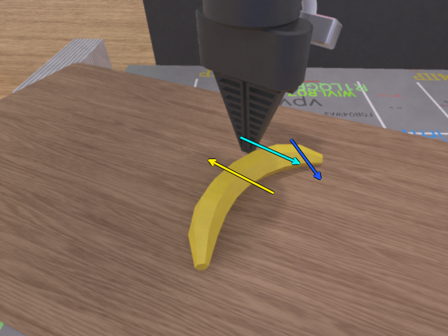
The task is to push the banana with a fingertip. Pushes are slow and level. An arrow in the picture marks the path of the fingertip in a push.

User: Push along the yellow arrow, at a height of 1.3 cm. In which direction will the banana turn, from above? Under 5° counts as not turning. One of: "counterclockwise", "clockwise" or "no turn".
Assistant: counterclockwise
